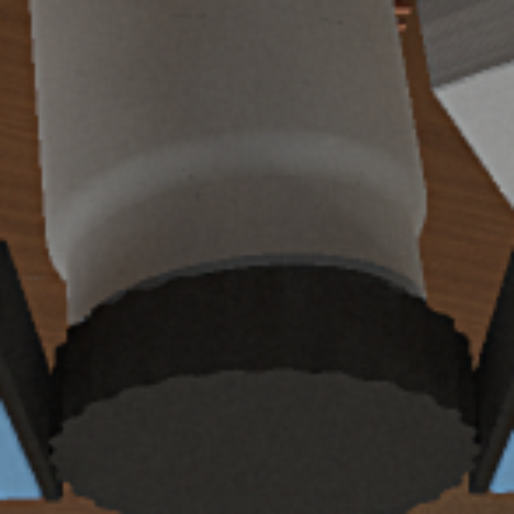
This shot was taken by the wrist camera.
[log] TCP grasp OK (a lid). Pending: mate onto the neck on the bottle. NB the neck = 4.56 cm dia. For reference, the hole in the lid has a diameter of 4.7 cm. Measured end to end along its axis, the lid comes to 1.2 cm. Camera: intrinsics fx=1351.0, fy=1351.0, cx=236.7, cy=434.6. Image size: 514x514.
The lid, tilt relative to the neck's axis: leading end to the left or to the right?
Right
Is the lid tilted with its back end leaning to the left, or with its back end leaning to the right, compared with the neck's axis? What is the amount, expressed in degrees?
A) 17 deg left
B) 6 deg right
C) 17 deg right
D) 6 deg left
D
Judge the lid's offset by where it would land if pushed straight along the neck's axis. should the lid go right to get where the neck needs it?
no
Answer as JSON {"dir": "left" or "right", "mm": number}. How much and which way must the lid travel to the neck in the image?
{"dir": "left", "mm": 1.0}
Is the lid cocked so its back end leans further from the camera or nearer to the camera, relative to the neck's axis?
Nearer
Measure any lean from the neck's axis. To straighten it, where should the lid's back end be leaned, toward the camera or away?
It should be leaned away from the camera.
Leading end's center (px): (262, 374)
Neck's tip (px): (250, 342)
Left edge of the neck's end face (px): (81, 362)
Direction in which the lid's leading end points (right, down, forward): [-0.01, -0.92, 0.40]
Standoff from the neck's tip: 4.9 mm
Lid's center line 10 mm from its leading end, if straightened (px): (271, 449)
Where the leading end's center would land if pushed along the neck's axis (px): (258, 338)
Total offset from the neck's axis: 1.2 mm
